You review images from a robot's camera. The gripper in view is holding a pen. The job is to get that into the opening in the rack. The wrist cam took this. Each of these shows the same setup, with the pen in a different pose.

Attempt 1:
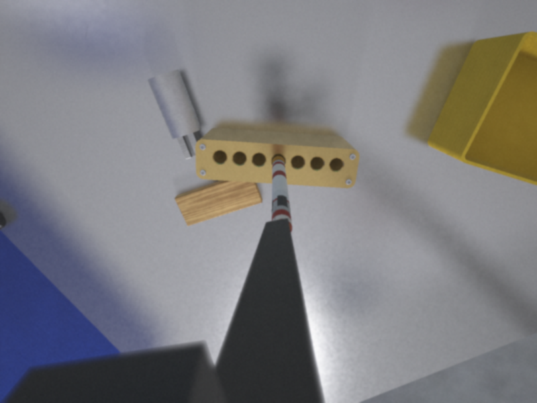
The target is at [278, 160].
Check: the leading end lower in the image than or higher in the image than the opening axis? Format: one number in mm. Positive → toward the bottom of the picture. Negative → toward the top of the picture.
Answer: 0.0

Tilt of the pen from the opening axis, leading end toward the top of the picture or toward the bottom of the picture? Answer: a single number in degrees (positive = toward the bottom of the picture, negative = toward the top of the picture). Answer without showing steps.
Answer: 0

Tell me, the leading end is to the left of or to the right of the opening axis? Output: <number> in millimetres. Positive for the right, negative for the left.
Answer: 0.0
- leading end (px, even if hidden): [278, 161]
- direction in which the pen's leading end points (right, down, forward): [0.00, -0.36, 0.93]

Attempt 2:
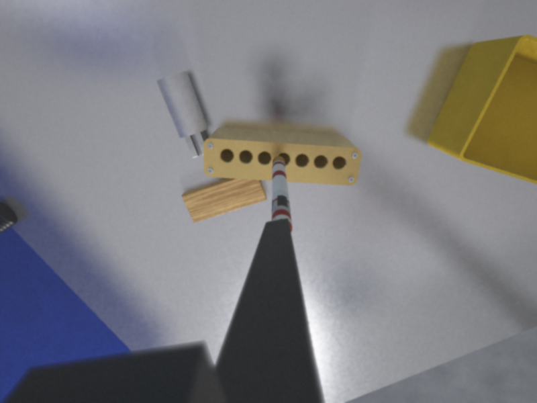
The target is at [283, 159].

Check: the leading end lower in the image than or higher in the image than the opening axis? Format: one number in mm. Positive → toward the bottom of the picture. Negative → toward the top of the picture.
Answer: -1.1

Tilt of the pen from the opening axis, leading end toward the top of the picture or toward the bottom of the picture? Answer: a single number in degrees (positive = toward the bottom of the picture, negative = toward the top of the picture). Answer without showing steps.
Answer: 0

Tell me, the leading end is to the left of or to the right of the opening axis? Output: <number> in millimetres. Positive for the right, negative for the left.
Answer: -3.9
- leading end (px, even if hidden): [278, 161]
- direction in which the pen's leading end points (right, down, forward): [0.00, -0.36, 0.93]

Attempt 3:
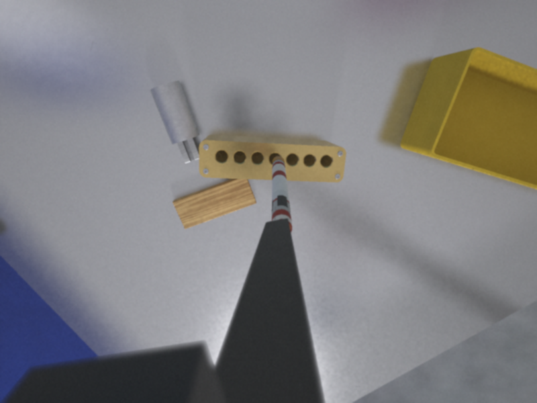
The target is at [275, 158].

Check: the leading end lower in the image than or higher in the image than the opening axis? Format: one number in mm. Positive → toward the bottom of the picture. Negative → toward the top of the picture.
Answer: -2.5

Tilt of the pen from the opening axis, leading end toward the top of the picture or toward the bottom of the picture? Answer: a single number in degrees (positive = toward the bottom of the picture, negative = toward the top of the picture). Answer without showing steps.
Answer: -5

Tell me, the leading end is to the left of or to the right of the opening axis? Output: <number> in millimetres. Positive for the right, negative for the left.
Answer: -0.5
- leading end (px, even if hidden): [278, 161]
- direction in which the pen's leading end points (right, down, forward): [0.00, -0.36, 0.93]

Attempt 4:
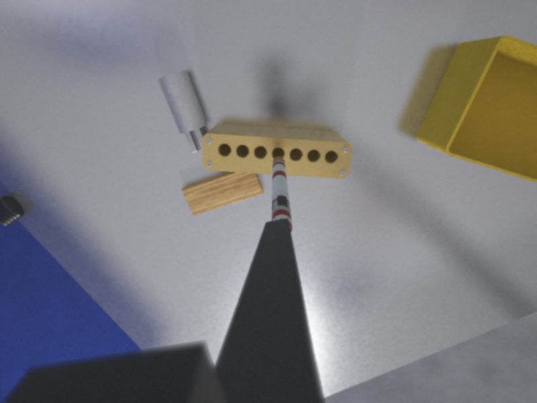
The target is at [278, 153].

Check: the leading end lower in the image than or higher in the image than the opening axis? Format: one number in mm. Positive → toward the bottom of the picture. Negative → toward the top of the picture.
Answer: 0.1

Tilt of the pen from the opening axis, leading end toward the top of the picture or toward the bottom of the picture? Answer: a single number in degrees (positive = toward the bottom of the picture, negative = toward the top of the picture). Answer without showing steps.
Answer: 0

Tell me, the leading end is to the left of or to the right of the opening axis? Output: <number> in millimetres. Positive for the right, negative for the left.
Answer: 0.0
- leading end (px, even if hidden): [278, 161]
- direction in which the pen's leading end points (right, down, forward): [0.00, -0.35, 0.93]

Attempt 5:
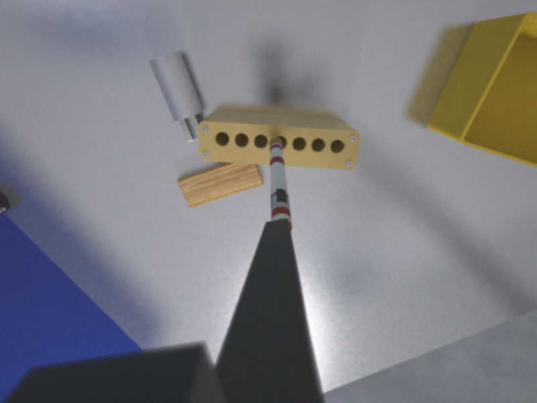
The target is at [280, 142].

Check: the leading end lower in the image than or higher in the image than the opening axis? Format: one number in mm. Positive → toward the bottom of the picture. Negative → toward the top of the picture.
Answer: -2.5

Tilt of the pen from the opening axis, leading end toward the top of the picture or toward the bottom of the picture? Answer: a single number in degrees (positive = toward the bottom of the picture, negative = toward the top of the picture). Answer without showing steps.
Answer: -5

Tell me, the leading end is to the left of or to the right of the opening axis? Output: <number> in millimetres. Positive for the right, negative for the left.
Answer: -3.5
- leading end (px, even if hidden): [275, 142]
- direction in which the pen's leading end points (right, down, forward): [-0.02, -0.47, 0.88]

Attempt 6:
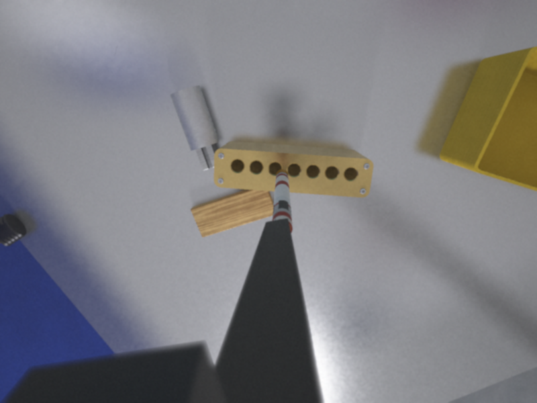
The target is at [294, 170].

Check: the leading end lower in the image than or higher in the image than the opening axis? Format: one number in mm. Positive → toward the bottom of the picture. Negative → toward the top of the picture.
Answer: 2.5

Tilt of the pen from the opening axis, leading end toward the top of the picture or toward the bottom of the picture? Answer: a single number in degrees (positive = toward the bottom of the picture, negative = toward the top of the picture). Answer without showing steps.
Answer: 0

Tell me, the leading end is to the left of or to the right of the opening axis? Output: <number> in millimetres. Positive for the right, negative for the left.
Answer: -9.2
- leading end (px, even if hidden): [282, 174]
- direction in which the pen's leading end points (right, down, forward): [0.02, -0.27, 0.96]

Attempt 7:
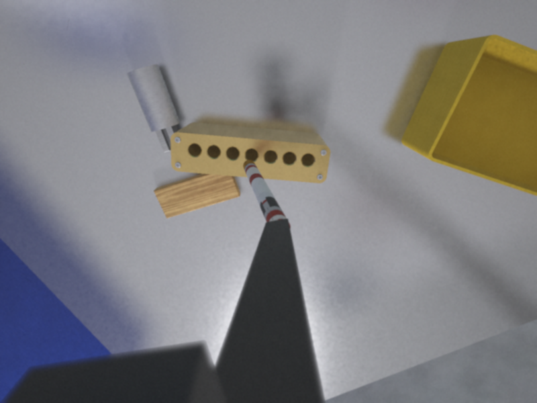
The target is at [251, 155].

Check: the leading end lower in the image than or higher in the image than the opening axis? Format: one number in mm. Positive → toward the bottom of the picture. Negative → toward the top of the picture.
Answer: 4.8

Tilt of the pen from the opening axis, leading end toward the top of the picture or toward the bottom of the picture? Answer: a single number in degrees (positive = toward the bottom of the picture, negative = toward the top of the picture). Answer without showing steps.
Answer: 1

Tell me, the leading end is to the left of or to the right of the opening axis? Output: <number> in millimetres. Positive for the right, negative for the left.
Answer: -1.3
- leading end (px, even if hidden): [248, 165]
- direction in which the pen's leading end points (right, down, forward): [-0.19, -0.33, 0.92]

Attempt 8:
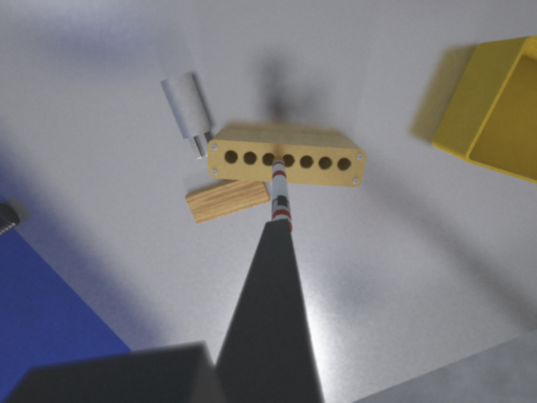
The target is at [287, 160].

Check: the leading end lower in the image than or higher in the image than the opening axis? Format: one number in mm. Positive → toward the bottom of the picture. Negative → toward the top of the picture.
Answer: -1.7

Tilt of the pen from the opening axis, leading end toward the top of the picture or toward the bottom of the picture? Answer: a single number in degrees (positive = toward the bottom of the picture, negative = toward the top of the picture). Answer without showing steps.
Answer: 0

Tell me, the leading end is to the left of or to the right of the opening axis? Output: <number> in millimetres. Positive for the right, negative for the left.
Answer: -7.3
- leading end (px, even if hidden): [278, 161]
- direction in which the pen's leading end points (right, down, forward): [0.00, -0.36, 0.93]
